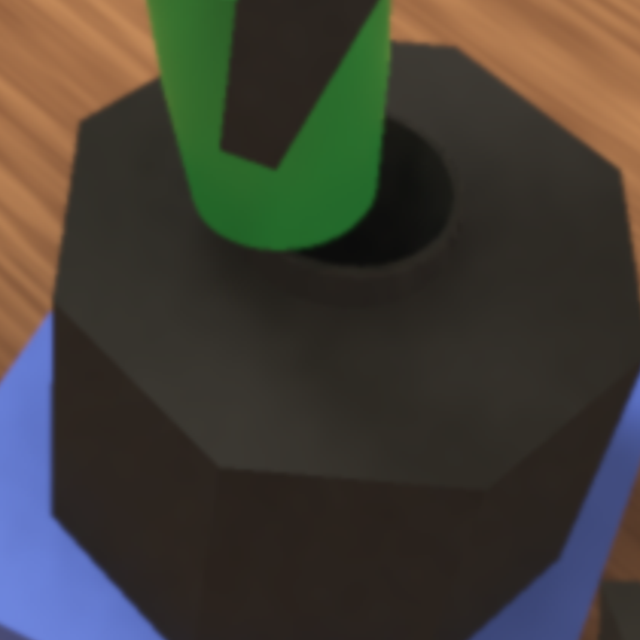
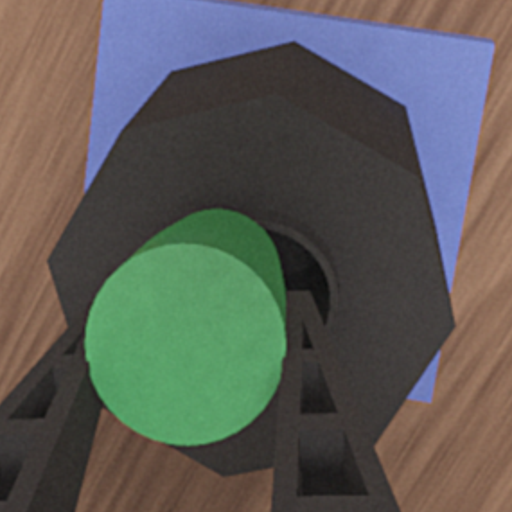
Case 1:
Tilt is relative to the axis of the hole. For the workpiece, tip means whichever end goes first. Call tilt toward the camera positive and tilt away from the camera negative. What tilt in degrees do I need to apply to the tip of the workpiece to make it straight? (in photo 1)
-3.2°

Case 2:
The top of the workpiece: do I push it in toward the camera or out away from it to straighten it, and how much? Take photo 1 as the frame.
In toward the camera, 3.2 degrees

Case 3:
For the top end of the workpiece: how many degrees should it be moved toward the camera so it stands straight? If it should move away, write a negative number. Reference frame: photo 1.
+3.2°

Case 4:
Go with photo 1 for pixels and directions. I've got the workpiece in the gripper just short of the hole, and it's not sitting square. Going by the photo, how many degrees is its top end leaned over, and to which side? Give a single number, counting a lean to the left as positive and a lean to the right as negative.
9.9°

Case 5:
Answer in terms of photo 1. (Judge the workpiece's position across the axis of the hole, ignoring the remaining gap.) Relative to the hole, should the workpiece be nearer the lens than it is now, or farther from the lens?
Farther

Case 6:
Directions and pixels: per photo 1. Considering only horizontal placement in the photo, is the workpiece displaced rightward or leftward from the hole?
It's displaced leftward.
